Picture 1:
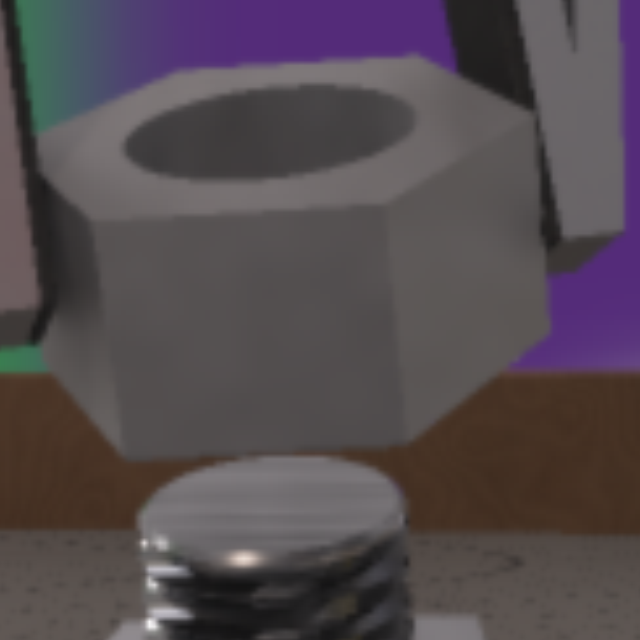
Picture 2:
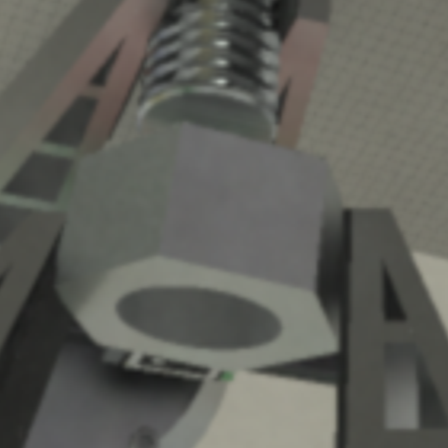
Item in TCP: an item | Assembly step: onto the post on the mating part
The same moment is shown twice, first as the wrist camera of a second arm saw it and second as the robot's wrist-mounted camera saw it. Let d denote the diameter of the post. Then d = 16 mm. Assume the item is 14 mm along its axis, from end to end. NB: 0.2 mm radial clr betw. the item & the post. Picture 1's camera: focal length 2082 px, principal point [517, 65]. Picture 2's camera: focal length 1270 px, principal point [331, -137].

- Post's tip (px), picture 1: [272, 502]
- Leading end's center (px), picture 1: [295, 352]
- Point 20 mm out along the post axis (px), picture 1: [255, 164]
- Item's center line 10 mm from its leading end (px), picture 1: [277, 190]
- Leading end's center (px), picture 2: [219, 190]
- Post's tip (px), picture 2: [206, 130]
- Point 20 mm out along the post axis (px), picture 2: [190, 303]
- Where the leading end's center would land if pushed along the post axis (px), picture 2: [224, 122]
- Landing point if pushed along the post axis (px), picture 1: [302, 487]
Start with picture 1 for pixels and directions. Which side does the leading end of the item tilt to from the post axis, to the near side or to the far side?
Far side
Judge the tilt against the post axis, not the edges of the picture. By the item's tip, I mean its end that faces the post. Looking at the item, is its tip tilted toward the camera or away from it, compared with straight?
away
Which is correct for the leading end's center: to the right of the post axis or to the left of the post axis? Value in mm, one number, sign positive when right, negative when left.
2
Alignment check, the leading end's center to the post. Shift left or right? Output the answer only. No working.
Left
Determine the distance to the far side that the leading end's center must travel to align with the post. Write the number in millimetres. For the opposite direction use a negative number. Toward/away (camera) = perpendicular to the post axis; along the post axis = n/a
-2
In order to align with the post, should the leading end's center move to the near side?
Yes
